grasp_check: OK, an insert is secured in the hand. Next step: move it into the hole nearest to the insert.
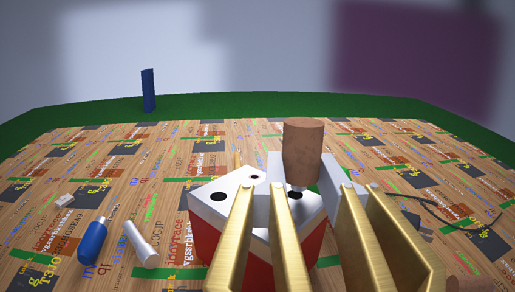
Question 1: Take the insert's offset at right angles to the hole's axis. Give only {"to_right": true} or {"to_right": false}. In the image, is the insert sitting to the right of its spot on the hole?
{"to_right": true}
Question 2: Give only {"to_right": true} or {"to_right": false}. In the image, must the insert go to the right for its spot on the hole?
{"to_right": false}
